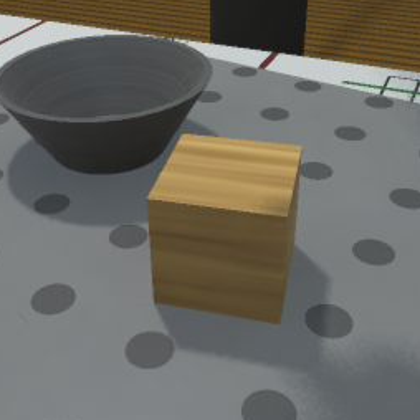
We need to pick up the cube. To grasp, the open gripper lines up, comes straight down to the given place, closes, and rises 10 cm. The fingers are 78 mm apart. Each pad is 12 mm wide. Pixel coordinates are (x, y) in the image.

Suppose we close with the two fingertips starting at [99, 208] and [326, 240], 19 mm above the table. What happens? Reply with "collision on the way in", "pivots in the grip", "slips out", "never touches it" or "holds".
holds
